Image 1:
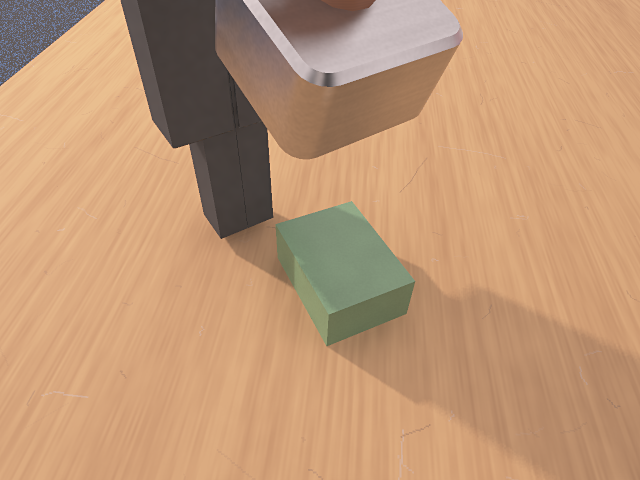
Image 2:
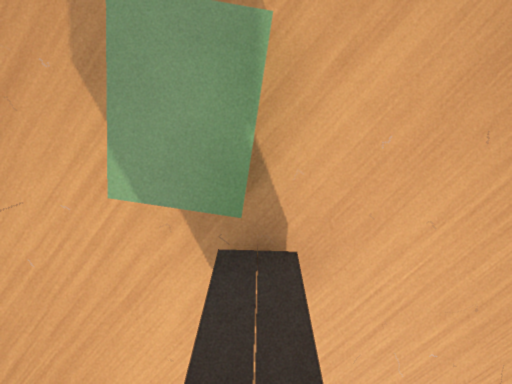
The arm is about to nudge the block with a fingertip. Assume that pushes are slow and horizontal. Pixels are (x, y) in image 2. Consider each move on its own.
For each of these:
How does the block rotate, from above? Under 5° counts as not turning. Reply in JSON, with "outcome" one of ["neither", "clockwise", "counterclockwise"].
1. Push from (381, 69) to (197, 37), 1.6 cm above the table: {"outcome": "counterclockwise"}
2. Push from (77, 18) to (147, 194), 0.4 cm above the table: {"outcome": "counterclockwise"}
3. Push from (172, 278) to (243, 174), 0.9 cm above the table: {"outcome": "counterclockwise"}
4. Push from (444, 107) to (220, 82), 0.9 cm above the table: {"outcome": "counterclockwise"}
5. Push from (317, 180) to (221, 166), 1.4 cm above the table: {"outcome": "clockwise"}
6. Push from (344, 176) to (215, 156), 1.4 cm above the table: {"outcome": "clockwise"}
